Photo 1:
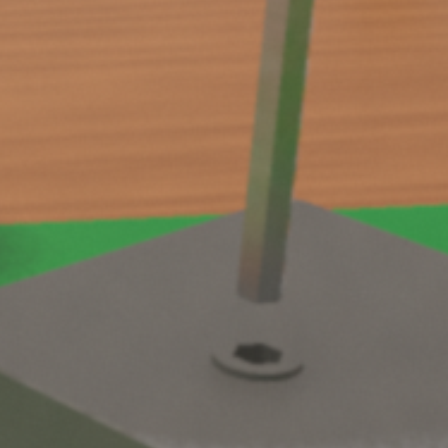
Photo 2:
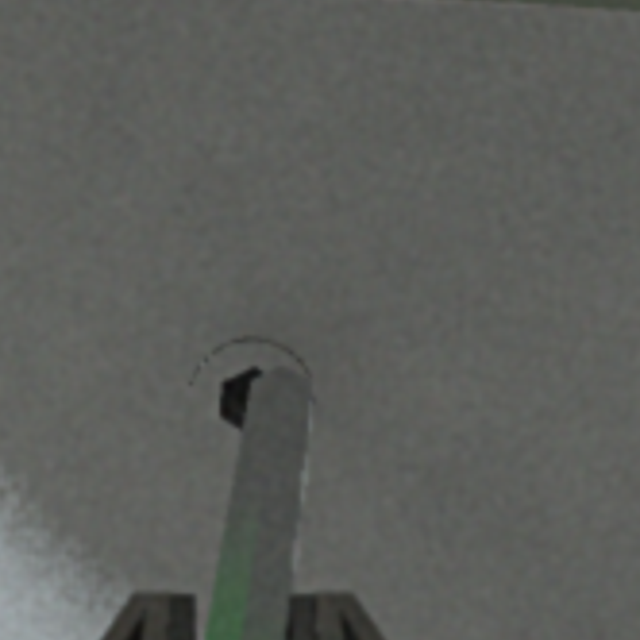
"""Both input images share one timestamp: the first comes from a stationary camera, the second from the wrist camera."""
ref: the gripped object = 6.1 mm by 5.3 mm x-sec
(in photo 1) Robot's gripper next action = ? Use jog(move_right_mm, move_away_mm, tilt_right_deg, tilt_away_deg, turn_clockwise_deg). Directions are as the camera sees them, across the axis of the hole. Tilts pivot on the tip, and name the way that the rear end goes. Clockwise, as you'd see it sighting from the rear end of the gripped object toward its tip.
jog(0.6, -3.7, 0, 3, 4)

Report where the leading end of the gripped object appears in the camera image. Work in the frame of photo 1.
(259, 294)

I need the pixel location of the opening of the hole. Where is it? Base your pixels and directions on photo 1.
(257, 353)

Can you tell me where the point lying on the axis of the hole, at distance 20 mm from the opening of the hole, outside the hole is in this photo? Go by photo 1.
(274, 196)

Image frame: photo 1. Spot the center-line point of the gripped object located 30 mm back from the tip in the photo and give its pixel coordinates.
(285, 55)

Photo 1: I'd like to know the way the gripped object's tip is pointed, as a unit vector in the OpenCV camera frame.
[-0.09, 0.89, 0.45]

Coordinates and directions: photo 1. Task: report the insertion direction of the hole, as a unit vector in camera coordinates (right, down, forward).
[-0.09, 0.91, 0.41]

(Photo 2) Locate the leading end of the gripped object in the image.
(282, 396)

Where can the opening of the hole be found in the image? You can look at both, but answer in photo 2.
(252, 401)

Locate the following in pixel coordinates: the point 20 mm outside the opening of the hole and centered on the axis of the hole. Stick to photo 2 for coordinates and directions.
(245, 483)

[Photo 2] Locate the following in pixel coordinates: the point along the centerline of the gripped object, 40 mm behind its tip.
(253, 599)

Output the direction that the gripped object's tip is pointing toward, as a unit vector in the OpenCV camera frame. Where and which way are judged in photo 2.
[0.07, -0.45, 0.89]

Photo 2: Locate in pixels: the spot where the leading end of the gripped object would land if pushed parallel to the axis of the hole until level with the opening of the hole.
(283, 374)

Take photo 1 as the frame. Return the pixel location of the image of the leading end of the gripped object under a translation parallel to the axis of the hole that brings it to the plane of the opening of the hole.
(254, 340)

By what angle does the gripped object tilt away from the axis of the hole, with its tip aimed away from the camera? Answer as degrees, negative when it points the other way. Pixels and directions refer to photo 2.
-2

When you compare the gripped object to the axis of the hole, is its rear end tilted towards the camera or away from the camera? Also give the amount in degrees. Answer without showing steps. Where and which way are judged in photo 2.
away, 2°

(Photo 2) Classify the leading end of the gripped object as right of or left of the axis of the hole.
right

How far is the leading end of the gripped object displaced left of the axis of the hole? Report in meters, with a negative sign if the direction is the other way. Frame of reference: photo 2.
-0.0026
